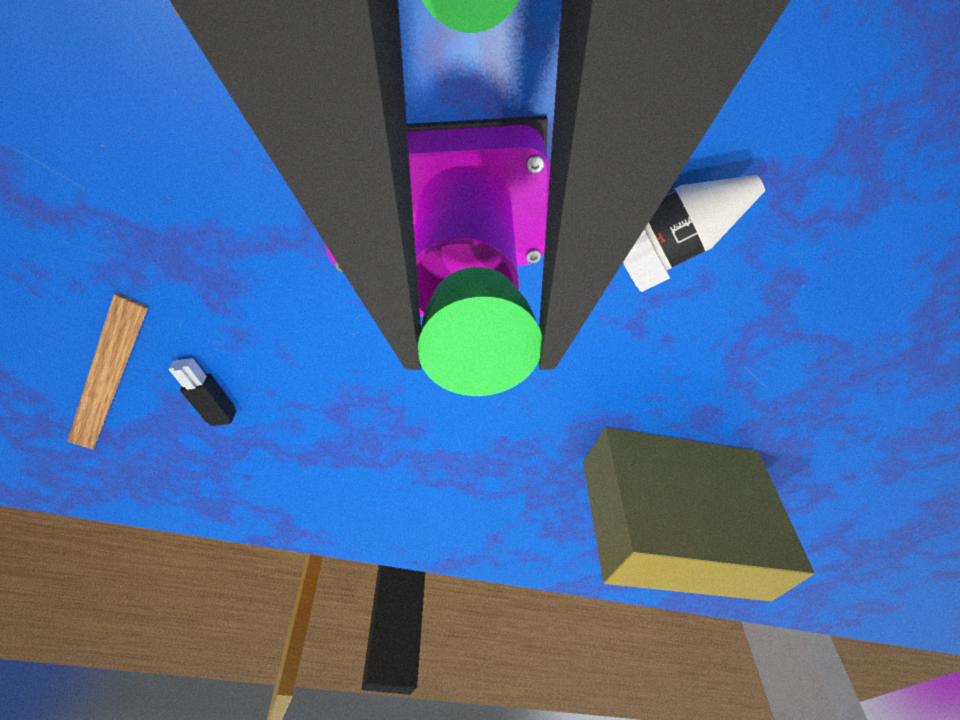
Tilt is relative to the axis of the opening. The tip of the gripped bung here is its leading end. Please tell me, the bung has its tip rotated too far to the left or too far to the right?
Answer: Too far to the left.

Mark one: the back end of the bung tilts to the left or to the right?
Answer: right

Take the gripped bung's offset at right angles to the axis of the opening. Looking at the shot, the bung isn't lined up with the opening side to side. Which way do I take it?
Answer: Left

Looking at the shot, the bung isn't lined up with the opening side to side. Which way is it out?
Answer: Right

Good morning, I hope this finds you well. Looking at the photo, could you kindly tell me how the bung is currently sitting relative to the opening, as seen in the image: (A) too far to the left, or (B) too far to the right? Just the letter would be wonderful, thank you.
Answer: B

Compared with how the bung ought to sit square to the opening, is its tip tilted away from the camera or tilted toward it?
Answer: Away from the camera

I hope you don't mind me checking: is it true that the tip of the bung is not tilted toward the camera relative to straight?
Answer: Yes

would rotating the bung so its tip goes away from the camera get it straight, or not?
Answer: no

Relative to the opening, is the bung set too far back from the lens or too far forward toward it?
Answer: Too far forward toward the lens, 1.8 mm.
